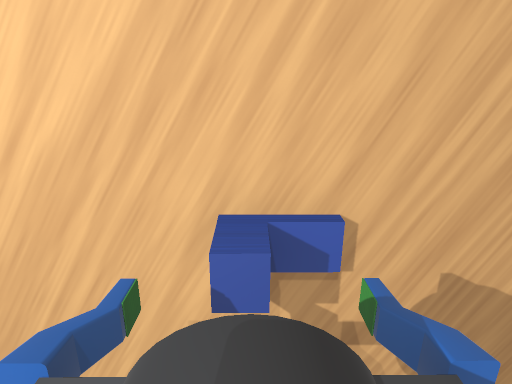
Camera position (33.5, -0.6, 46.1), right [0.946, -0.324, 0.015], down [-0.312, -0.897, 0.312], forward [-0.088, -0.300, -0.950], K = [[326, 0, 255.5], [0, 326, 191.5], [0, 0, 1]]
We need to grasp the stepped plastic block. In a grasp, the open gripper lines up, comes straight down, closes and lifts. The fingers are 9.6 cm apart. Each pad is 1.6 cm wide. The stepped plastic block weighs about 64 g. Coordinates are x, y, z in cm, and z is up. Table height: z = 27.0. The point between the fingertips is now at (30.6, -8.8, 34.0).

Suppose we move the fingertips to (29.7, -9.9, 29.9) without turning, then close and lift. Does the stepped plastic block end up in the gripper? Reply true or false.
true

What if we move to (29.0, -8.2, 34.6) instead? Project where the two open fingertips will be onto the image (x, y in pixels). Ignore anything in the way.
(93, 302) and (323, 301)

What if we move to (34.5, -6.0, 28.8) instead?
(214, 175) and (387, 175)

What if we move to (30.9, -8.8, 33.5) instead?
(149, 285) and (363, 284)

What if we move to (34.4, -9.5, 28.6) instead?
(233, 229) and (396, 229)

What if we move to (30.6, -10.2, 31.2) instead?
(168, 284) and (349, 283)

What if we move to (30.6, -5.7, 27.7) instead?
(151, 186) and (314, 187)

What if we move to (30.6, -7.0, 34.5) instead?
(116, 264) and (353, 264)

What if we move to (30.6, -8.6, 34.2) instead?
(136, 293) and (360, 292)
